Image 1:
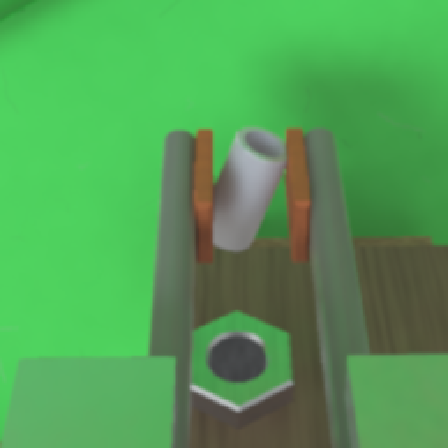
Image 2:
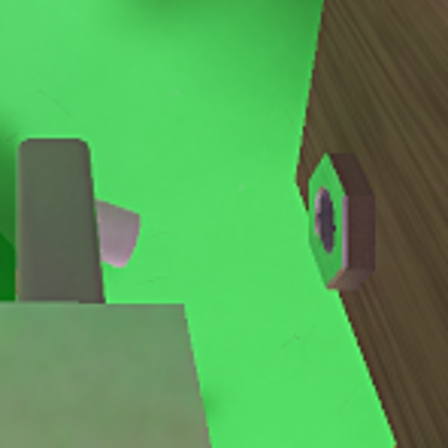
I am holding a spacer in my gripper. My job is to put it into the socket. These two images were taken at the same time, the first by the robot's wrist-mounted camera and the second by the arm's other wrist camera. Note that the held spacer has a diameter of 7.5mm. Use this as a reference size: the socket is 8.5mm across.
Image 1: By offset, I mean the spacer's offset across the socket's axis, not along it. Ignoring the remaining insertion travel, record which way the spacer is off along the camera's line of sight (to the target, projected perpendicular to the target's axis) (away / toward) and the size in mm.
Toward, 2.3 mm

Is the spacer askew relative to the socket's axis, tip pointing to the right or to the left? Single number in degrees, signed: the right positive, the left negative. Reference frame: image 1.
-21

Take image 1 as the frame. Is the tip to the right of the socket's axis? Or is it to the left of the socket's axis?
left

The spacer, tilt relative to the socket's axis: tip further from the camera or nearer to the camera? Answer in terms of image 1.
nearer

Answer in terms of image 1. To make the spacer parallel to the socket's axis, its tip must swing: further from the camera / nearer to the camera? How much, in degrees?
4 degrees further
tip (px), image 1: (225, 230)
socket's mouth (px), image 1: (237, 356)
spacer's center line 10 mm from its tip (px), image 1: (252, 171)
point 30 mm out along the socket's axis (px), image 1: (236, 194)
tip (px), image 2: (128, 240)
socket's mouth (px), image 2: (324, 221)
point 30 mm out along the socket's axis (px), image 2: (96, 219)
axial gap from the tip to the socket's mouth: 25.9 mm
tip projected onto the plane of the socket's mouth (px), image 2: (327, 241)
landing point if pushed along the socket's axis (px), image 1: (227, 369)

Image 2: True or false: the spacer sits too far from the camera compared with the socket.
False
